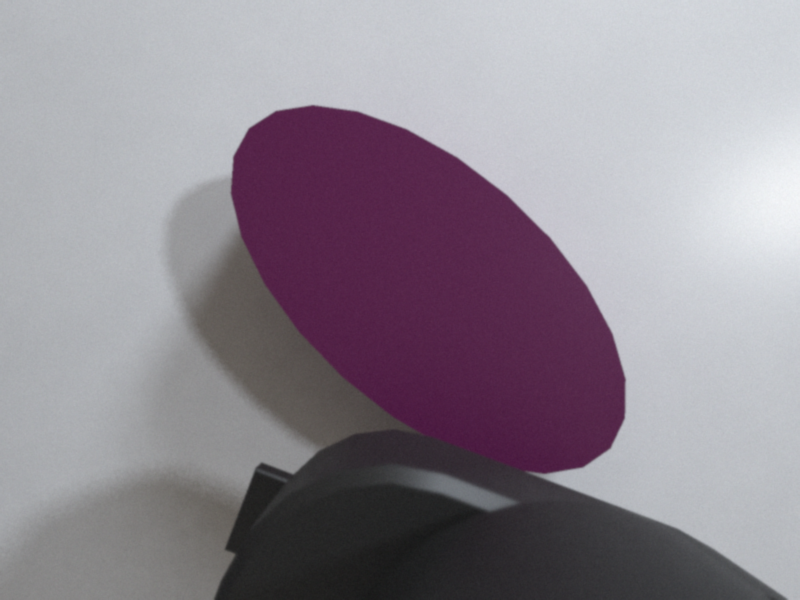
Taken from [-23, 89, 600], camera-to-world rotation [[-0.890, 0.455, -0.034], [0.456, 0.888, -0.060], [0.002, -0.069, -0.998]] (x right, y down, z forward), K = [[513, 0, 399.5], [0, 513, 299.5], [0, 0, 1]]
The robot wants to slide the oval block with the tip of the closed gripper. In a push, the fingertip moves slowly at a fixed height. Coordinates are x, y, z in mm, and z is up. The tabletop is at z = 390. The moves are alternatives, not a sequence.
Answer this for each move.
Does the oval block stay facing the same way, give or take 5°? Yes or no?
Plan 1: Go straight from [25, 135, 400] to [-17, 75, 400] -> No
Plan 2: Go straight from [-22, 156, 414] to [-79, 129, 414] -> No
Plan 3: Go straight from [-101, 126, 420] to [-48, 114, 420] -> No
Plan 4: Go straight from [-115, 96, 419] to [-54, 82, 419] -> Yes
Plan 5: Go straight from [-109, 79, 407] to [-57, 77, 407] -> Yes
